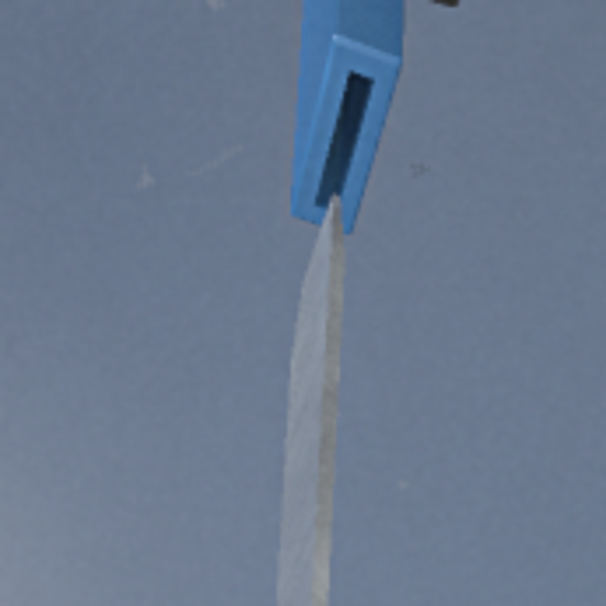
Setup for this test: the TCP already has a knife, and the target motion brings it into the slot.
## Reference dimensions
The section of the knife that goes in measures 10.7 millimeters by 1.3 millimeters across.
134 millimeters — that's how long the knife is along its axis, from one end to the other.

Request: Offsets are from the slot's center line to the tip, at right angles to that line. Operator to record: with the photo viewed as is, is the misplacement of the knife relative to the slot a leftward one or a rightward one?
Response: Leftward
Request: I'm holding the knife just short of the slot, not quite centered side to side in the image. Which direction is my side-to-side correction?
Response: Rightward.
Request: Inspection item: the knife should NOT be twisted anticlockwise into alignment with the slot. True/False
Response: False
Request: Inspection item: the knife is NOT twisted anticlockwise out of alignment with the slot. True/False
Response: True
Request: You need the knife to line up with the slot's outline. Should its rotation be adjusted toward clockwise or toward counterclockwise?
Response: It should be adjusted toward counterclockwise.
